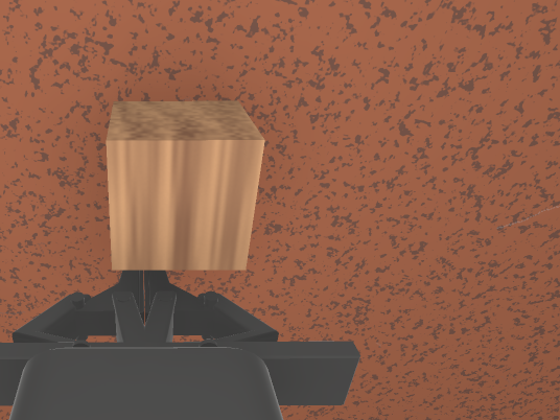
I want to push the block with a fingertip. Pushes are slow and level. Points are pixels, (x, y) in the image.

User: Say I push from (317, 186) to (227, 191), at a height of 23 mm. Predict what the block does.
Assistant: It slides along with almost no turn.
